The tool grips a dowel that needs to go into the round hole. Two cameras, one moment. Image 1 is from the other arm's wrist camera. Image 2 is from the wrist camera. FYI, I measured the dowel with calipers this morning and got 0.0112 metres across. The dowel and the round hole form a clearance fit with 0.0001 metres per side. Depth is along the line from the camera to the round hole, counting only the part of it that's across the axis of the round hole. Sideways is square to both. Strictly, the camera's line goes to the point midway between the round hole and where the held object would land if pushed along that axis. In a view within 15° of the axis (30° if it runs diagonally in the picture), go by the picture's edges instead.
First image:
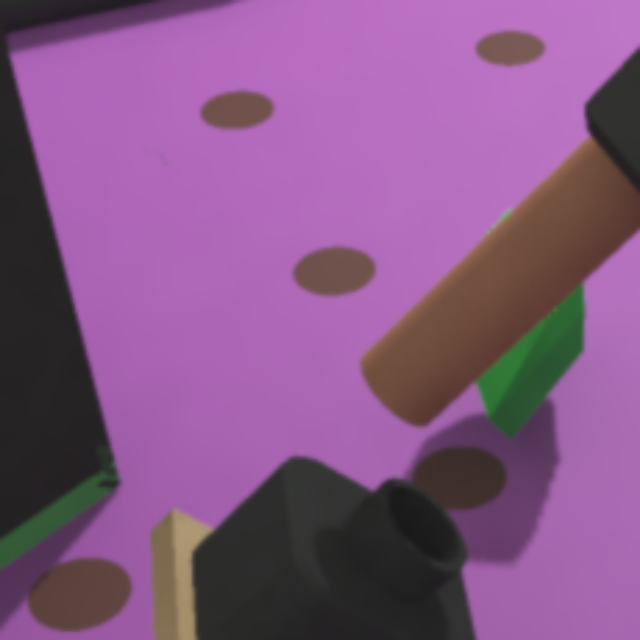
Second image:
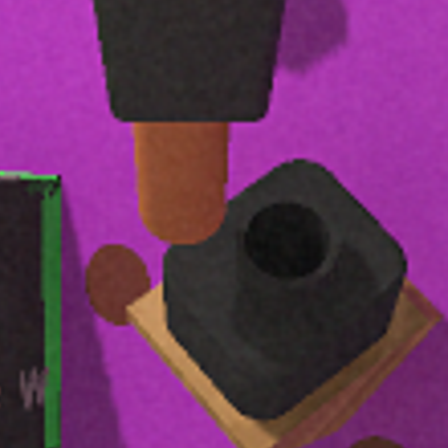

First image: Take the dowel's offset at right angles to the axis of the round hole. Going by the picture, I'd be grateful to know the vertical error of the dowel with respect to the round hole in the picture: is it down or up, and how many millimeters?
Up, 13.9 mm
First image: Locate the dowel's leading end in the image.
(396, 389)
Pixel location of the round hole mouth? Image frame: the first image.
(424, 524)
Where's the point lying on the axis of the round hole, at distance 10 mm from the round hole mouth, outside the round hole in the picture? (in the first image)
(480, 473)
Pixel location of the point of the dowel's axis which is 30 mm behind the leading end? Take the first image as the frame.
(575, 220)
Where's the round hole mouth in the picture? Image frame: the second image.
(287, 240)
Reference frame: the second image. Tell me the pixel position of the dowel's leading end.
(182, 205)
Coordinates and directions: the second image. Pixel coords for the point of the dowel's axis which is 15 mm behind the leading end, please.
(181, 148)
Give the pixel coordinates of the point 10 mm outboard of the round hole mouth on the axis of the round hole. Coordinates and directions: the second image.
(292, 206)
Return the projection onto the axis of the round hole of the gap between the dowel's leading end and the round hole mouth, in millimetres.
8.4 mm
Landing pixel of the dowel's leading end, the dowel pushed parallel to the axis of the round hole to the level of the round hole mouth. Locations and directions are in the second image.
(182, 234)
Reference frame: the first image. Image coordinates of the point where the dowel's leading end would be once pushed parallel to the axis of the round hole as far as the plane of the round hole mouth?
(349, 434)
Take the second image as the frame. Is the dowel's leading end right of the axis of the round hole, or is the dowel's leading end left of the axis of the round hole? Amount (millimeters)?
Left, 14.0 mm
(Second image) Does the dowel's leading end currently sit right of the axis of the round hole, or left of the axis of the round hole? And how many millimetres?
Left, 14.0 mm
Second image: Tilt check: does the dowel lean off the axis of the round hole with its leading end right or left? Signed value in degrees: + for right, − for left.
0
